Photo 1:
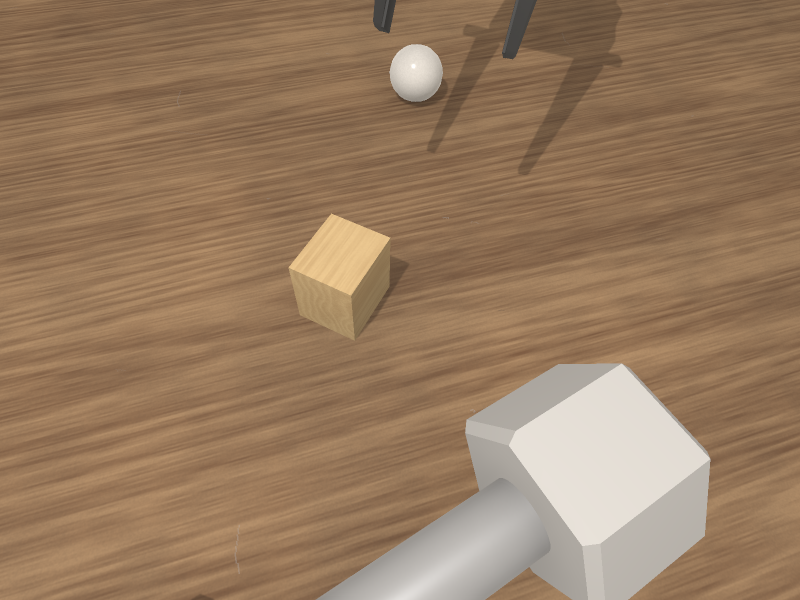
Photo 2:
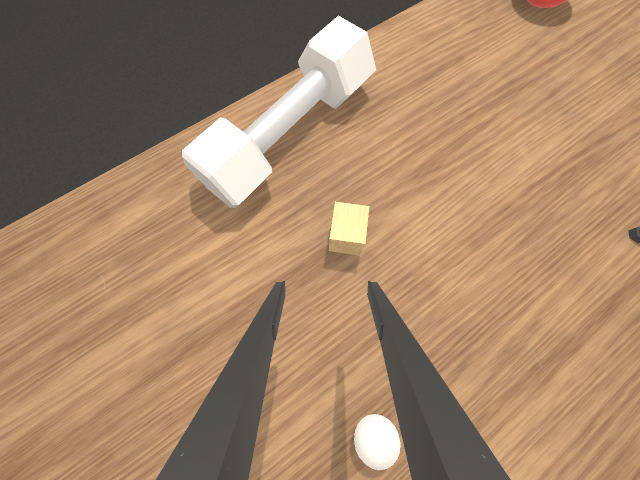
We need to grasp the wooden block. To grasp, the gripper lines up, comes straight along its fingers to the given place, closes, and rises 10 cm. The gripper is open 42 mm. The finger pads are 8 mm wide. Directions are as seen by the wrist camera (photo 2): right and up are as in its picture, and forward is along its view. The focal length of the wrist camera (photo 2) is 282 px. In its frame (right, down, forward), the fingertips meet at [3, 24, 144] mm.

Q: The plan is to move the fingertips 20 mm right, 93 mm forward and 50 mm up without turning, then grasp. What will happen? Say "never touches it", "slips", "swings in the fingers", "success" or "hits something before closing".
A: success

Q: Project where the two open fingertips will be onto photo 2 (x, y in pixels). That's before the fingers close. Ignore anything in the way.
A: [322, 210] and [372, 210]

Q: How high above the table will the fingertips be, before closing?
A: 16 mm
